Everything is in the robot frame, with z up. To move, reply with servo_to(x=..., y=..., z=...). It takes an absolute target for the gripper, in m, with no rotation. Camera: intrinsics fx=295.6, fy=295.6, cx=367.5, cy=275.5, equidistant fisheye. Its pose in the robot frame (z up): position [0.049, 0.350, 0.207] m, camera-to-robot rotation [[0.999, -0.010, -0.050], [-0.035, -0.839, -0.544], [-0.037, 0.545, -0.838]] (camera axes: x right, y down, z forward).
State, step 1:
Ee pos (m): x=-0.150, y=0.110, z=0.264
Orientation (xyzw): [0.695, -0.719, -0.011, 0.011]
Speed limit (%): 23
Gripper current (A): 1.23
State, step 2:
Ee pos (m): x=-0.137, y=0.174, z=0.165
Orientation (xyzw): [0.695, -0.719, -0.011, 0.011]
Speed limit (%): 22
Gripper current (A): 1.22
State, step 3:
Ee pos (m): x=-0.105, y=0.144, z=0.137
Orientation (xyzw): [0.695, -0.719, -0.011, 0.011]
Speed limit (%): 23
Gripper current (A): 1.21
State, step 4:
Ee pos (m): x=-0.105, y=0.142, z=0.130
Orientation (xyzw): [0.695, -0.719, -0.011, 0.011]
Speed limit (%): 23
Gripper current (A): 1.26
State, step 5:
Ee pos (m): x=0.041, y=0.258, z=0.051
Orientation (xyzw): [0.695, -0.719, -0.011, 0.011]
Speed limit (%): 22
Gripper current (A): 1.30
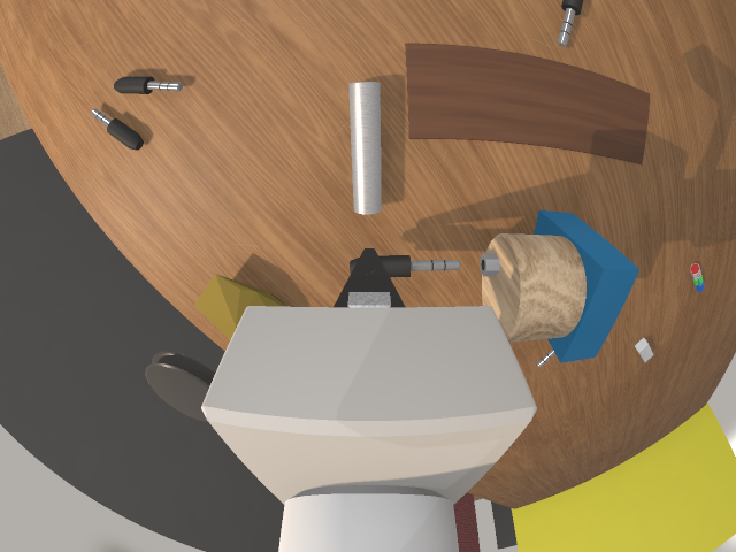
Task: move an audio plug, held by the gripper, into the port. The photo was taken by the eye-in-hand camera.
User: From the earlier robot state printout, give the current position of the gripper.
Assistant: x=0.041, y=0.258, z=0.051
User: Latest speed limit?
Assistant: 22%
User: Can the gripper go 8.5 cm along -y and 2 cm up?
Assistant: servo_to(x=0.041, y=0.173, z=0.071)
